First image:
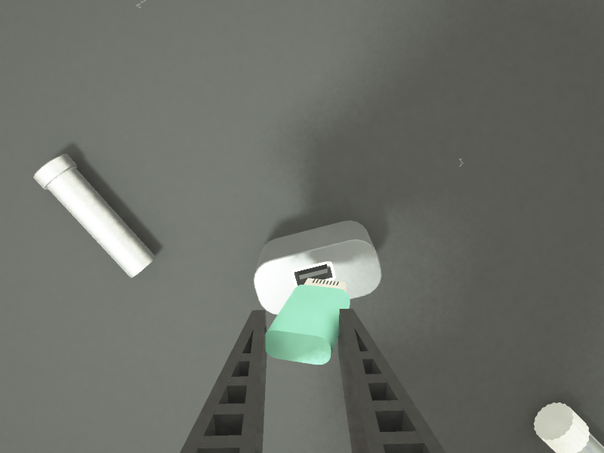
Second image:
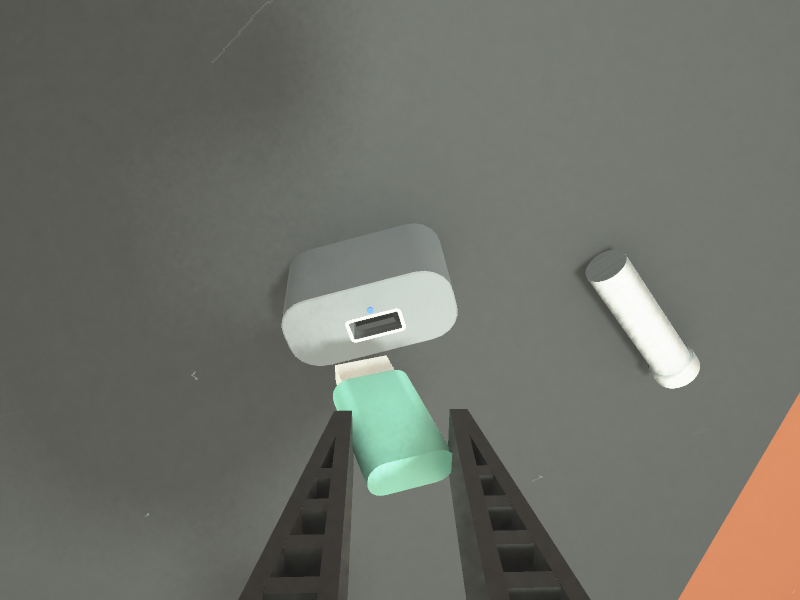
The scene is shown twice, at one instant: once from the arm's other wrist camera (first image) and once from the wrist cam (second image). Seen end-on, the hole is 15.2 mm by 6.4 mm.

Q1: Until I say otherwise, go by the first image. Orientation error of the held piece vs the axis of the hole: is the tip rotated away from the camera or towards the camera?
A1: towards
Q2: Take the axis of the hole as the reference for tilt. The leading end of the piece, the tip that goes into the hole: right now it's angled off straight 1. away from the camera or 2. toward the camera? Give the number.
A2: 2
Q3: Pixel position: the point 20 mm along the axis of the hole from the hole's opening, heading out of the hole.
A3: [314, 294]
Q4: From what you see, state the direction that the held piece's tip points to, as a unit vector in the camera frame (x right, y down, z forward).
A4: [0.26, -0.31, 0.91]
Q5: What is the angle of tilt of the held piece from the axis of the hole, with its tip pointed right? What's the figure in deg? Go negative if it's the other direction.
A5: 15
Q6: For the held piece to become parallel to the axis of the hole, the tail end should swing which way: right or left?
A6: right
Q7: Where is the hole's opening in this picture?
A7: [313, 274]
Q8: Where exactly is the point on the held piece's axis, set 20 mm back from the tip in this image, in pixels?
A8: [314, 312]
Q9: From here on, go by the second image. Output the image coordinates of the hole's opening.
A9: [375, 325]
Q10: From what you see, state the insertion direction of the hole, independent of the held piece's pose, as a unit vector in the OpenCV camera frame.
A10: [-0.07, -0.55, 0.83]
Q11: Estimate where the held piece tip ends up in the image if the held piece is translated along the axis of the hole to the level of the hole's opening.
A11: [359, 331]
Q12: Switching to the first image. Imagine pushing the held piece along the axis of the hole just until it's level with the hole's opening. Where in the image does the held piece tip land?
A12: [325, 270]
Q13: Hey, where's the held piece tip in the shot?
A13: [326, 287]
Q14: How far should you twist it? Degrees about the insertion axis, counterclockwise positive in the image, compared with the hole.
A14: +15
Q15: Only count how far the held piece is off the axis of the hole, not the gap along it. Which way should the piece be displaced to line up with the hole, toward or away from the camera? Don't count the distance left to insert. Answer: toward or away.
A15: away
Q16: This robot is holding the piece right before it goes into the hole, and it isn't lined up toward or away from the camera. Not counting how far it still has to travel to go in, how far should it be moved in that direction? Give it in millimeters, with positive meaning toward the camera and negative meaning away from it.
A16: -1.5 mm
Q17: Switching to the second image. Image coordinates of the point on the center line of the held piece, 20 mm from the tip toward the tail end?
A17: [382, 412]
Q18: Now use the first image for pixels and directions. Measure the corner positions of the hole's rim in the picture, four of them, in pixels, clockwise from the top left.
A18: [293, 272], [329, 263], [333, 277], [297, 286]
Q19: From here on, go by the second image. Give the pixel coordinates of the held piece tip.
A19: [361, 368]
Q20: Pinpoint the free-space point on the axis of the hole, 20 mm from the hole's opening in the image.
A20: [378, 367]
